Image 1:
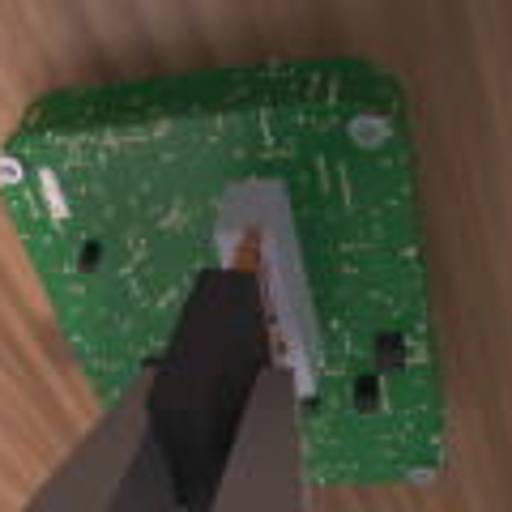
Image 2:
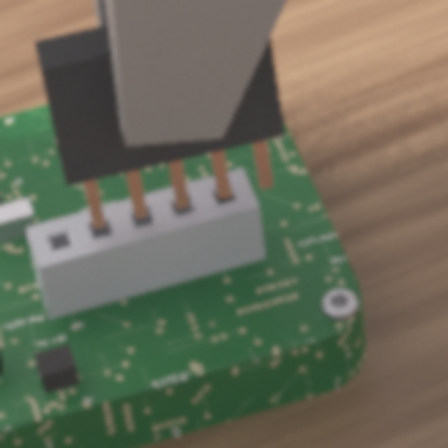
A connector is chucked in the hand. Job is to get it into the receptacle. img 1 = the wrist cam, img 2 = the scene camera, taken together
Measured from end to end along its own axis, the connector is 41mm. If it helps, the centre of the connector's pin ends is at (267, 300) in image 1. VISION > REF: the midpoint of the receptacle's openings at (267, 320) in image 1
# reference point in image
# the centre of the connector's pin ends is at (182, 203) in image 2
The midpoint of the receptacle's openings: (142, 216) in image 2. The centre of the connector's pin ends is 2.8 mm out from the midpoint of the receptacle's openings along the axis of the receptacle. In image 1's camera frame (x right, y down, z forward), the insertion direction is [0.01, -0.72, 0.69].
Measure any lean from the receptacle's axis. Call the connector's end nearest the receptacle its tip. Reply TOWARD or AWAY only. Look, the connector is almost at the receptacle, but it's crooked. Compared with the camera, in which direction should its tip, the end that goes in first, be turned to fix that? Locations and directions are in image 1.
AWAY

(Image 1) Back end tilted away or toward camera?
away

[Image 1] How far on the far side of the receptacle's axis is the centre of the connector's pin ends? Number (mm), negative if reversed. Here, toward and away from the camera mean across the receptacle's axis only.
-7.8

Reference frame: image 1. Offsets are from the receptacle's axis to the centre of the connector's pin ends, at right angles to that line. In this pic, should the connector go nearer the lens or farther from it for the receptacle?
Farther

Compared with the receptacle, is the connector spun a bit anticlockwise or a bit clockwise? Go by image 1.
clockwise

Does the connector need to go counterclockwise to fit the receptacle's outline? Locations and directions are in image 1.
Yes

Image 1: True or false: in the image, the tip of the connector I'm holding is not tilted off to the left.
True
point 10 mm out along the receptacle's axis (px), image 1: (260, 360)
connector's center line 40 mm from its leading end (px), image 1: (205, 487)
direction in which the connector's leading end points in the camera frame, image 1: [0.13, -0.73, 0.67]
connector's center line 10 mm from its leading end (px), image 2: (175, 162)
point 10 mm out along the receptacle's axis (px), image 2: (136, 180)
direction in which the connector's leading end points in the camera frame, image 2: [0.15, 0.83, 0.54]
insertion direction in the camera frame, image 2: [0.11, 0.77, 0.63]
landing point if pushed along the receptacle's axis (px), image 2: (184, 213)
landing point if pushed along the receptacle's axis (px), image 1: (270, 289)
